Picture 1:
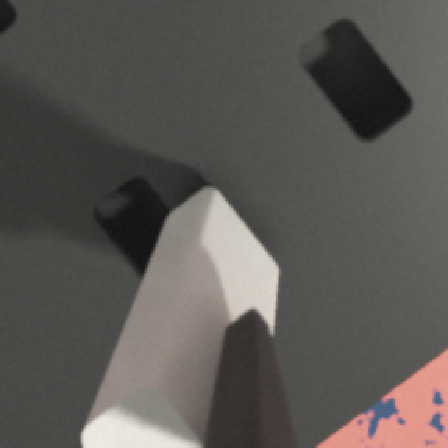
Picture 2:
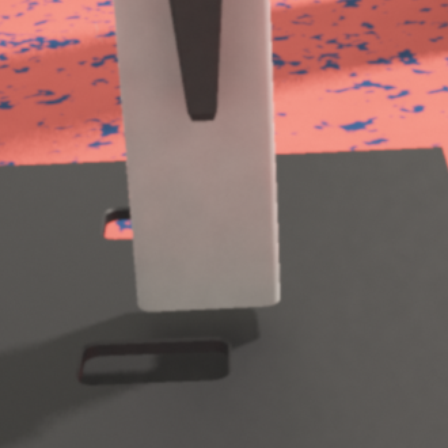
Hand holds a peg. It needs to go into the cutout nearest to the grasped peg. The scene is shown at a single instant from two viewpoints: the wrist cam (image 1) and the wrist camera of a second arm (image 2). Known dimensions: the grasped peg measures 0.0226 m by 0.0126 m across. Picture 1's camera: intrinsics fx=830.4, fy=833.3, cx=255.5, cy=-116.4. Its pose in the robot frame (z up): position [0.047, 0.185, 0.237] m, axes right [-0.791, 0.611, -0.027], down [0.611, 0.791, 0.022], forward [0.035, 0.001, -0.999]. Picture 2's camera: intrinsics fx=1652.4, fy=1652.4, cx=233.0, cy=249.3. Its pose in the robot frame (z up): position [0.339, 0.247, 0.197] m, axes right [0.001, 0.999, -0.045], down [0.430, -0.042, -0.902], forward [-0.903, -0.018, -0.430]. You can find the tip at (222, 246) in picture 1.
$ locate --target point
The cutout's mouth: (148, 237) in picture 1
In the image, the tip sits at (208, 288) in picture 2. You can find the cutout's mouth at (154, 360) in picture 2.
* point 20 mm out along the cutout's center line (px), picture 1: (131, 287)
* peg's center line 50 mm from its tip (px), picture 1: (179, 430)
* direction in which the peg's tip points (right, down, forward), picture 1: [0.08, -0.06, 1.00]
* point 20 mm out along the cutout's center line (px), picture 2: (145, 244)
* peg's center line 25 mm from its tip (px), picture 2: (200, 148)
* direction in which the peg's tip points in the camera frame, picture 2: [0.04, 0.87, 0.49]
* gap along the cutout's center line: 6 mm
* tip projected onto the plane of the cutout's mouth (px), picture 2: (210, 319)
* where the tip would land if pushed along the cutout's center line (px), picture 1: (224, 233)
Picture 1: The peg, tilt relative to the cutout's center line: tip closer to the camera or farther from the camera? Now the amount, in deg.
closer, 3 degrees
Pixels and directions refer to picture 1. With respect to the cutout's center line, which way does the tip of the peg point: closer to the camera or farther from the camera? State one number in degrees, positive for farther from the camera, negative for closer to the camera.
-3
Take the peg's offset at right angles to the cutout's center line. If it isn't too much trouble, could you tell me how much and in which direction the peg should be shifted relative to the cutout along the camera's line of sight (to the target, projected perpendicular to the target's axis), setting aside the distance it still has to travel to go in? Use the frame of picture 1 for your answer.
5 mm away from the camera
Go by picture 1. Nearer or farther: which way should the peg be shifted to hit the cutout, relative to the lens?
Farther
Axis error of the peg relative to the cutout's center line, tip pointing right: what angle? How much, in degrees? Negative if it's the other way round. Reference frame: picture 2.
0
